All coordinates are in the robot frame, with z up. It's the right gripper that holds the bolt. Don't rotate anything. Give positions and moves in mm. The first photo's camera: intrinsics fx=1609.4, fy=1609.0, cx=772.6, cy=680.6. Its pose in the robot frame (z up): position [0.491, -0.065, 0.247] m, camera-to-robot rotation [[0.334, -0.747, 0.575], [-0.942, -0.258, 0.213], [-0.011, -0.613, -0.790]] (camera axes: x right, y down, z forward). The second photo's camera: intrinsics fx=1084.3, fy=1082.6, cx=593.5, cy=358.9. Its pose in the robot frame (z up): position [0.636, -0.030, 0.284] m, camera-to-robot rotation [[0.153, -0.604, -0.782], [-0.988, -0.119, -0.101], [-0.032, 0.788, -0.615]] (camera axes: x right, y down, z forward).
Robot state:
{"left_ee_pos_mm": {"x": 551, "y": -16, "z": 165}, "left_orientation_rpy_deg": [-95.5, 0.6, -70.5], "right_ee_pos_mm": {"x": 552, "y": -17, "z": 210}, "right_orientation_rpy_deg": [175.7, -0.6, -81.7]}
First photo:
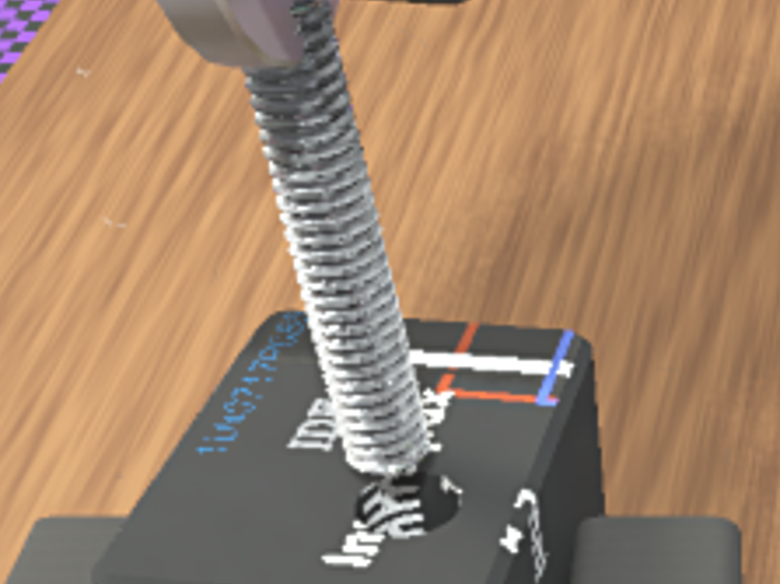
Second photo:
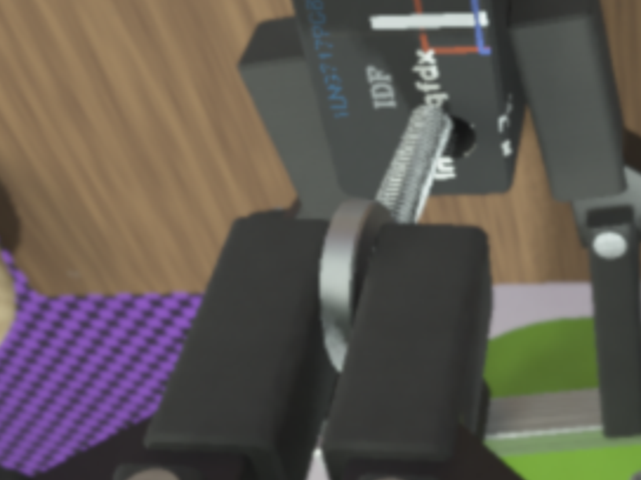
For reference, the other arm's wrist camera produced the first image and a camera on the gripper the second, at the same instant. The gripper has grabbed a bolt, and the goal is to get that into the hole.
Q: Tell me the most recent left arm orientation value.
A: [-95.5, 0.6, -70.5]
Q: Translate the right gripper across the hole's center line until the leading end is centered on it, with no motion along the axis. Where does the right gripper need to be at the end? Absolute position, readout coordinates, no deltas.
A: {"x": 550, "y": -19, "z": 210}
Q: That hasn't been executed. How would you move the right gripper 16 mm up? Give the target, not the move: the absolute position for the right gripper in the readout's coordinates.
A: {"x": 552, "y": -17, "z": 226}
